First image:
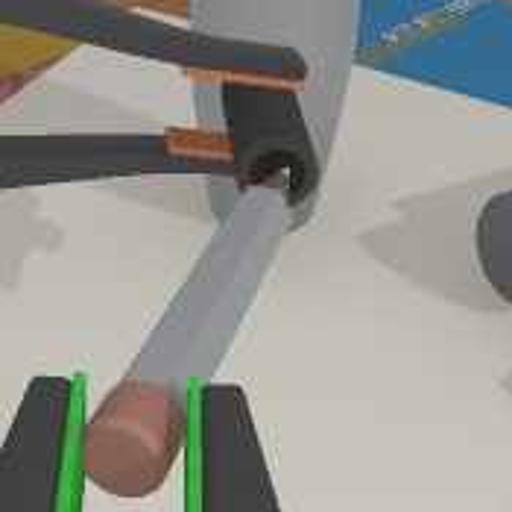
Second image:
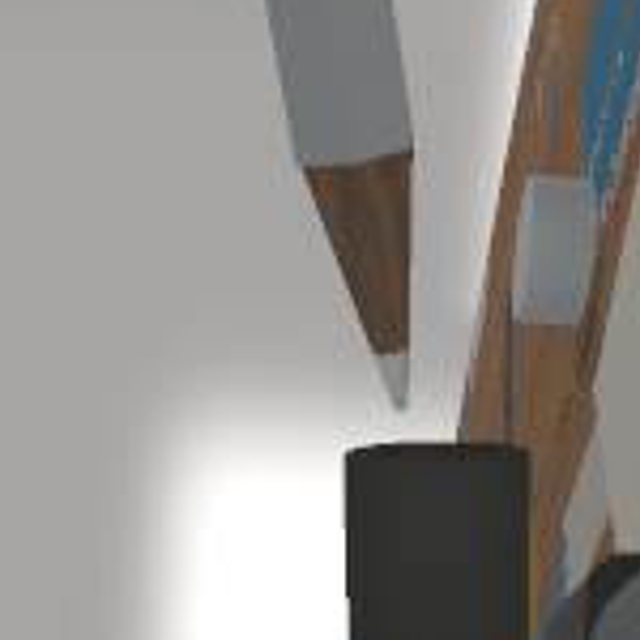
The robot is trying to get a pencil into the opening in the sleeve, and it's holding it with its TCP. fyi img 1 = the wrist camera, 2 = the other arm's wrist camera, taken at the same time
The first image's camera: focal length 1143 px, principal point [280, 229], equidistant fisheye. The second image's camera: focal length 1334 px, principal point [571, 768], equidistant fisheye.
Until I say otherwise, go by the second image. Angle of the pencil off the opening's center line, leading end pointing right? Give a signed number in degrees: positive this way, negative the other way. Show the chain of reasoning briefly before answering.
Leading end at [401, 409]
30 mm back along its center line: [342, 73]
If it were straight, that would be at [402, 69]
The difference has a component of 55.4 px left
At about 12.24 px/mm, that's 55.4 / 12.24 = 4.5 mm
Its rear end leans asin(4.5 / 30) = 9° that way, so its leading end points right
Answer: 9
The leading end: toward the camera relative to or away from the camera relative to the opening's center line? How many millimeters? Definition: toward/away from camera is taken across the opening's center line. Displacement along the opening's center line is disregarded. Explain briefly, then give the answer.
The second image: leading end at [401, 409], opening at [436, 449]
The first image: leading end at [287, 170], opening at [277, 175]
Let g be the gap along the axis, d the offset away from the second image's camera, and s the offset to the right in the second image
s ≈ -3.0 mm
In the second image it looks 3.6 mm out along the axis: 0.99 g + 0.11 d = 3.6
In the first image it looks 2.1 mm across the axis (right is positive): 0.96 d - 0.29 s = 2.1
Solving: g = 3.5 mm, d = 1.3 mm
Answer: Away, 1.3 mm
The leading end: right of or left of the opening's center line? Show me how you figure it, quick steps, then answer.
Leading end at [401, 409], opening at [436, 449]
Gap along the axis ≈ 3.5 mm
Pushed straight in, it lands at [402, 449]
Its miss has a component of 34.3 px left
Scale that way ≈ 11.5 px/mm
Offset = 34.3 / 11.5 = 3.0 mm
Answer: Left
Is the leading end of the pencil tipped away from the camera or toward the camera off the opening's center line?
Away
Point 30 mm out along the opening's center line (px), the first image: [298, 259]
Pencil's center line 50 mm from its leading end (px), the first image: [227, 274]
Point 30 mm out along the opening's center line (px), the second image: [437, 105]
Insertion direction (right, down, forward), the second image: [-0.01, 0.94, 0.34]
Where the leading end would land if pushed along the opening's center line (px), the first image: [285, 161]
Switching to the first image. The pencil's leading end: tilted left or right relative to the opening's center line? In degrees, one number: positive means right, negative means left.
15
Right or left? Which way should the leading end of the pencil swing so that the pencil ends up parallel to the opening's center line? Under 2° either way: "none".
Left
